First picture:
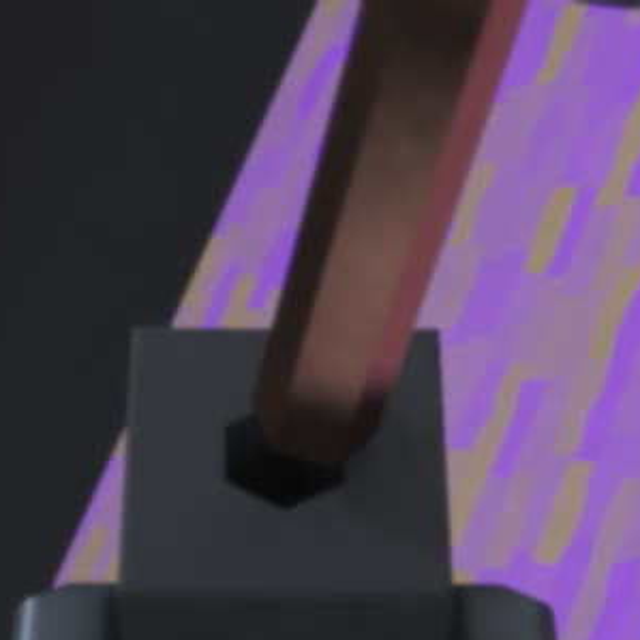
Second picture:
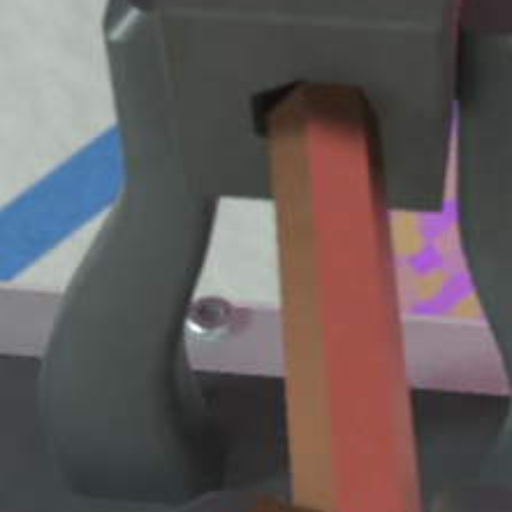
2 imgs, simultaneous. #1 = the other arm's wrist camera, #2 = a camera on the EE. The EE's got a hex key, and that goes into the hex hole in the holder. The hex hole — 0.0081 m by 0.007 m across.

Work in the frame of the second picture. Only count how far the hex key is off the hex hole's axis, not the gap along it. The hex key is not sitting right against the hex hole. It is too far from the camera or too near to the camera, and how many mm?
Too near to the camera, by 2 mm.

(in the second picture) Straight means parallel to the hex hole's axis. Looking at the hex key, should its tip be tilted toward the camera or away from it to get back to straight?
toward

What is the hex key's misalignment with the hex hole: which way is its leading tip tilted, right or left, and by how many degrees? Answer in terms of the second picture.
Left, 10 degrees

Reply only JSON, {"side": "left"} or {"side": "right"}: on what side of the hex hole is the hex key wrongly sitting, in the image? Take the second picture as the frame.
{"side": "right"}

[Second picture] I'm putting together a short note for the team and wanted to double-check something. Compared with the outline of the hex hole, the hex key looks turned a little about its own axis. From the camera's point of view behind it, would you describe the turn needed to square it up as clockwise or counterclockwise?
Clockwise

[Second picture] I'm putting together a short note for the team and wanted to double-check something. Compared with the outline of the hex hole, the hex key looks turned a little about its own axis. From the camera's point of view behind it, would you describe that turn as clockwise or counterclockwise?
Counterclockwise

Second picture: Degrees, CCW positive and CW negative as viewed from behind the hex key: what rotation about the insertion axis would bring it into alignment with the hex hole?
-19°
